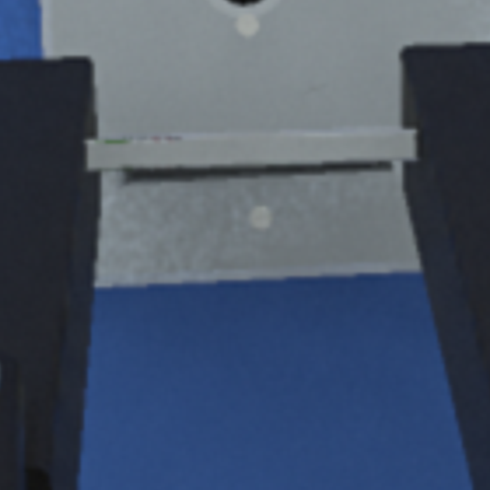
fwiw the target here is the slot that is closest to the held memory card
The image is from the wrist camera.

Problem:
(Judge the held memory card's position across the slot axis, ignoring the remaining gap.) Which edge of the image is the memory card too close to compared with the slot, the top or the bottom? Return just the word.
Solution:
top
